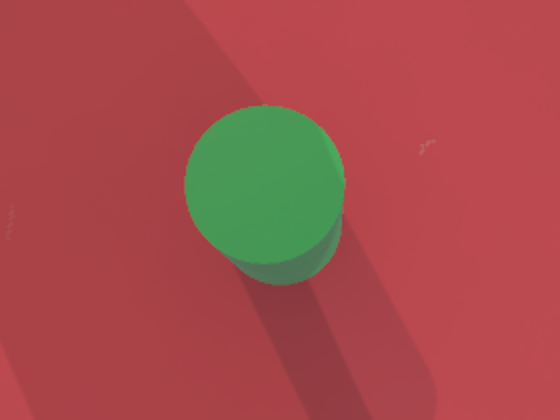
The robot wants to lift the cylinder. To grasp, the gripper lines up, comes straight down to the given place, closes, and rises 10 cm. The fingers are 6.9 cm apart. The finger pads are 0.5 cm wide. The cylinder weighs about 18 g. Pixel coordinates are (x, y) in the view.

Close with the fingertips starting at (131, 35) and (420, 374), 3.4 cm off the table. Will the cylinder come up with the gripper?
Yes
